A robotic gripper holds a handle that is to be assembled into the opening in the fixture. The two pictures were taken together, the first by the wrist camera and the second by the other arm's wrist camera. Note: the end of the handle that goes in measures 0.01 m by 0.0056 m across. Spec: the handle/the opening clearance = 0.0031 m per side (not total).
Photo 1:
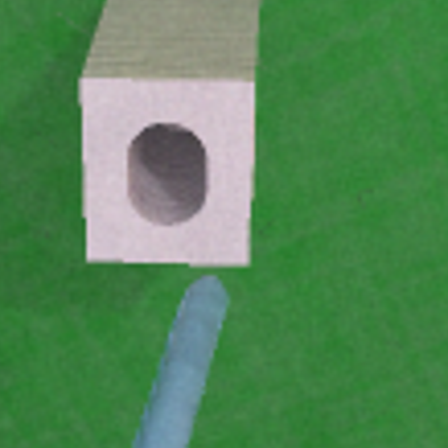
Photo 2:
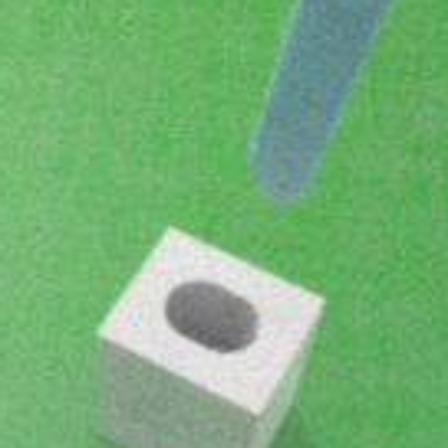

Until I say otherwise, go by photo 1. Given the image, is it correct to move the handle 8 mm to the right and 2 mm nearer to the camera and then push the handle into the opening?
No. That move goes the wrong way. Swing the handle's back end 6° to the right and 7° nearer to the camera, pivoting on its leading end. Turn it 19° anticlockwise, as seen from its back end. Move the handle 8 mm to the left and 2 mm nearer to the camera. Then guide it straight in.
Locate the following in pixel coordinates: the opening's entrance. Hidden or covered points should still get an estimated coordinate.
[166, 175]
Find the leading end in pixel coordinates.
[206, 293]
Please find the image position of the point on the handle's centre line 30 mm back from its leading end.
[159, 445]
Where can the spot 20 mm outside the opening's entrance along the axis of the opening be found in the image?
[155, 238]
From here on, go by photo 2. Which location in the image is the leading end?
[273, 184]
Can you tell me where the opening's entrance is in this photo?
[212, 315]
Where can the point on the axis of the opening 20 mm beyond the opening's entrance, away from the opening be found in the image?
[223, 245]
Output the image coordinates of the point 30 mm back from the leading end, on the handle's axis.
[319, 60]
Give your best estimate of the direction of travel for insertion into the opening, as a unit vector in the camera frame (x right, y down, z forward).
[0.01, 0.55, 0.83]
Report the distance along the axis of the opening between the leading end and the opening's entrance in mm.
29 mm
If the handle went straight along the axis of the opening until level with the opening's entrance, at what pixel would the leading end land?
[249, 292]
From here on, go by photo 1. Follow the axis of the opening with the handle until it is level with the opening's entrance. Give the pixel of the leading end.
[216, 196]
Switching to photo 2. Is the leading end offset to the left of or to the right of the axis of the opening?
right
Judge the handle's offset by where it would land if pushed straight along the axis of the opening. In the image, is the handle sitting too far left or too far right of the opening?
Right
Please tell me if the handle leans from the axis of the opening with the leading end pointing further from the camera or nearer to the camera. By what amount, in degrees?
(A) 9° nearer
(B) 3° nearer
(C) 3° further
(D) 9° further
D
